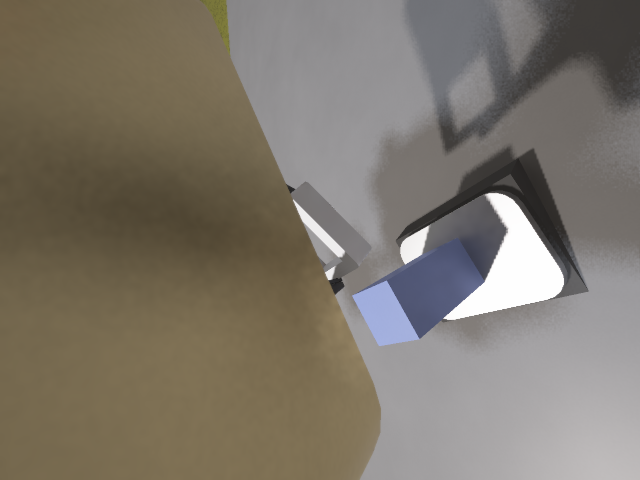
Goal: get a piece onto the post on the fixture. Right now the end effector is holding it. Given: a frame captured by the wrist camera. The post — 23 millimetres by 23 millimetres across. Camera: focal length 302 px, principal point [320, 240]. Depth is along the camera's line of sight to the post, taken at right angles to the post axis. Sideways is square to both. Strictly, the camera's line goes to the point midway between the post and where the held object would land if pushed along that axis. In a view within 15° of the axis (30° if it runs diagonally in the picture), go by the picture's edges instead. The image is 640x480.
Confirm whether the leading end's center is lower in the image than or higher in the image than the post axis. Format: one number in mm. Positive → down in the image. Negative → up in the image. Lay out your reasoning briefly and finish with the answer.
Leading end at [318, 233], post at [382, 315]
Gap along the axis ≈ 7.5 mm
Pushed straight on, it lands at [332, 228]
Its miss has a component of 100.4 px up in the image
Scale that way ≈ 2.54 px/mm
Offset = 100.4 / 2.54 = 39.5 mm
Final answer: -39.5
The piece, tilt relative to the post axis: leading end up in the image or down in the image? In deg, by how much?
up, 21°
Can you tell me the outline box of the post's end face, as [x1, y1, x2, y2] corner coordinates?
[352, 280, 419, 346]
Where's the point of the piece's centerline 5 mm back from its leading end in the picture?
[311, 240]
